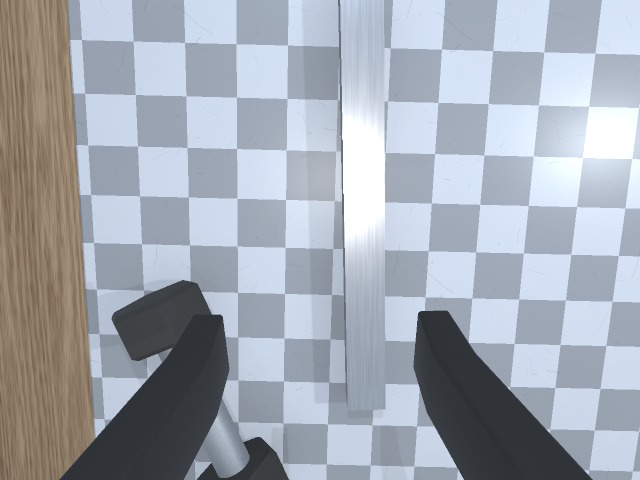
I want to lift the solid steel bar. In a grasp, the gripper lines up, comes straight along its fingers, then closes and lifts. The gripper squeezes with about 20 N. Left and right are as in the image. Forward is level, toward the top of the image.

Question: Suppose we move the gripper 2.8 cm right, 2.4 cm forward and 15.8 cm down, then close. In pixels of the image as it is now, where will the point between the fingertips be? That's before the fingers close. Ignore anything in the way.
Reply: (362, 215)

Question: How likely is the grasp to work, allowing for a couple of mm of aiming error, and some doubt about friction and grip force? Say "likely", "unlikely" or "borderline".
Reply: likely

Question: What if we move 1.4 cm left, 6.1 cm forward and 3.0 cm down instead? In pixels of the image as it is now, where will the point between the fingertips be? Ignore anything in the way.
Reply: (283, 153)

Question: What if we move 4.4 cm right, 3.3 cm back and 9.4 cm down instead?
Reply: (401, 332)

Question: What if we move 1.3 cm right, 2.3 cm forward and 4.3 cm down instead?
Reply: (352, 247)

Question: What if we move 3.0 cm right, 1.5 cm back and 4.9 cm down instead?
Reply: (388, 331)
